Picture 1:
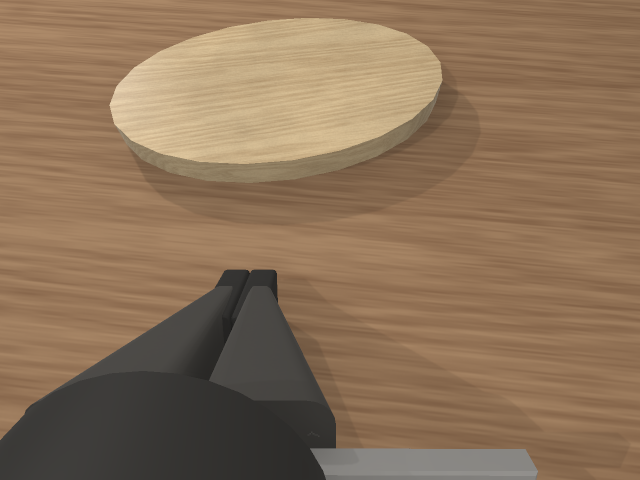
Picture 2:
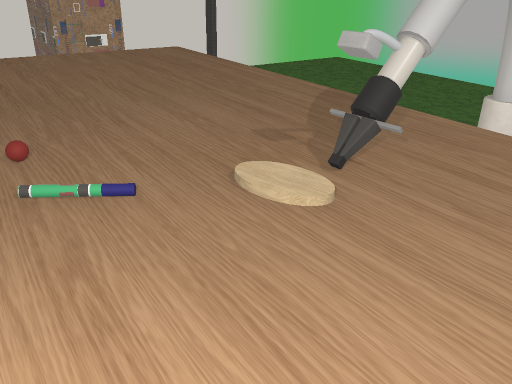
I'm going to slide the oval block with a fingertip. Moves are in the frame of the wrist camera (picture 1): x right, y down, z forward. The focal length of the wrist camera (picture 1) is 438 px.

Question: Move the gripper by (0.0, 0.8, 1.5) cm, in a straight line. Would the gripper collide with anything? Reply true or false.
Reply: true

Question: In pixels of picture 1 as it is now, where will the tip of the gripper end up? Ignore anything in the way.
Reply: (257, 304)

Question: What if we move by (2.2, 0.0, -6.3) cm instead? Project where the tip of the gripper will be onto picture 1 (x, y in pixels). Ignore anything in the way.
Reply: (309, 320)

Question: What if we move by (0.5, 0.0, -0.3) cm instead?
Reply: (263, 289)

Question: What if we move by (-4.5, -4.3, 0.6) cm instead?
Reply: (134, 172)
